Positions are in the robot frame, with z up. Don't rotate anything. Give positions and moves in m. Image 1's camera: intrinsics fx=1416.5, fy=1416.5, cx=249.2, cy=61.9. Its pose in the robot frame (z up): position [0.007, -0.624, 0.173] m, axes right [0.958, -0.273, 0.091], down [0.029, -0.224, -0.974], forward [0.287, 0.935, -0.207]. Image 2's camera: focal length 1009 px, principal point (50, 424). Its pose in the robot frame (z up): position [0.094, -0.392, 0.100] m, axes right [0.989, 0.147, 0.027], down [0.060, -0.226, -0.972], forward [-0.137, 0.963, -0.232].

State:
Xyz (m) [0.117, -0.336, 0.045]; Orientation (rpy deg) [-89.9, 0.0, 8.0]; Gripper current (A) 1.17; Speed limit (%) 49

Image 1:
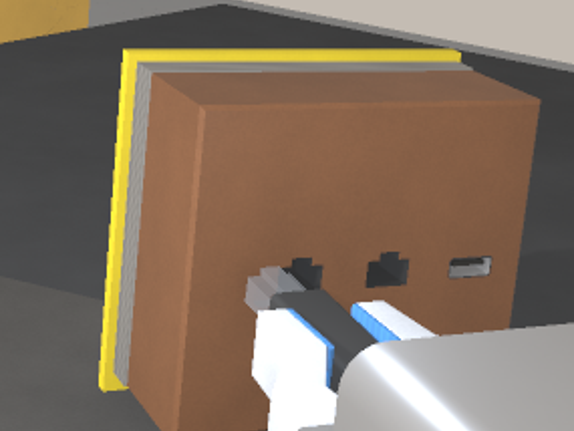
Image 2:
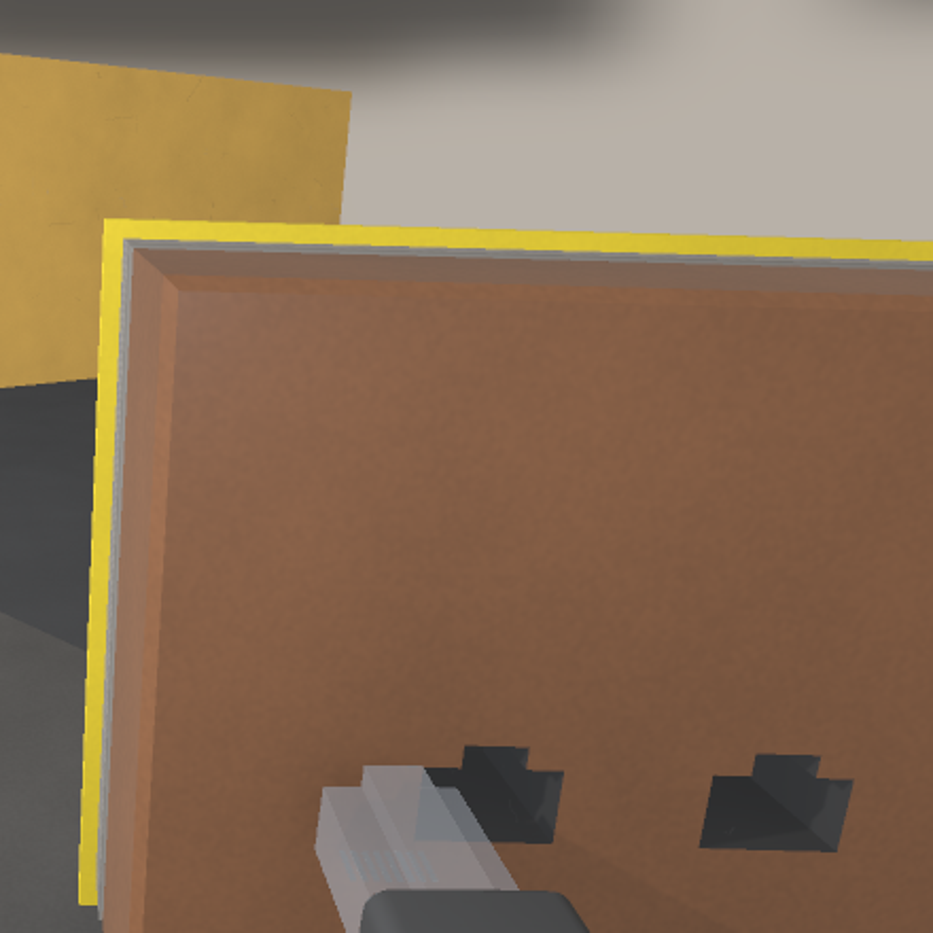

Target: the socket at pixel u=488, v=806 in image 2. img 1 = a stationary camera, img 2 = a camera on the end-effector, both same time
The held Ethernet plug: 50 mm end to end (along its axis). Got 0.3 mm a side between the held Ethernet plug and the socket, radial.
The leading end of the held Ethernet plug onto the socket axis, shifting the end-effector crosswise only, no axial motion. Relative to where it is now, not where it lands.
[0.009, 0.001, 0.001]
